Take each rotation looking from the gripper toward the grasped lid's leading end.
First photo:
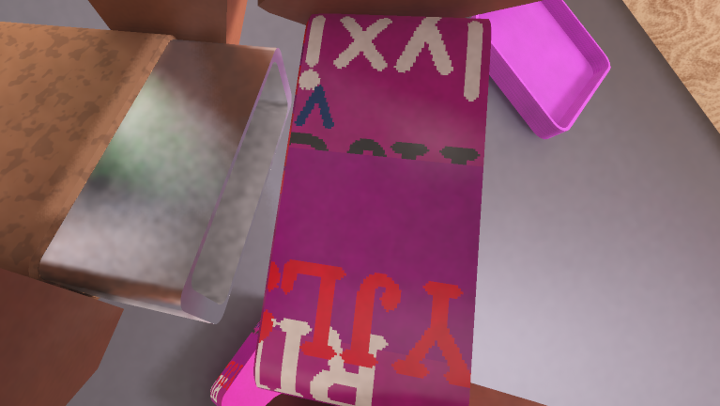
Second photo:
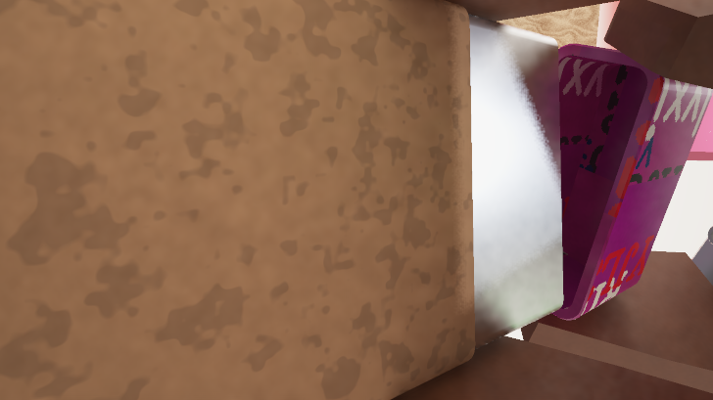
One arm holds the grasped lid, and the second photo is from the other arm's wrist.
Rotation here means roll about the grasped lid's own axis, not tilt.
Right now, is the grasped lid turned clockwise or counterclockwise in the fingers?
clockwise
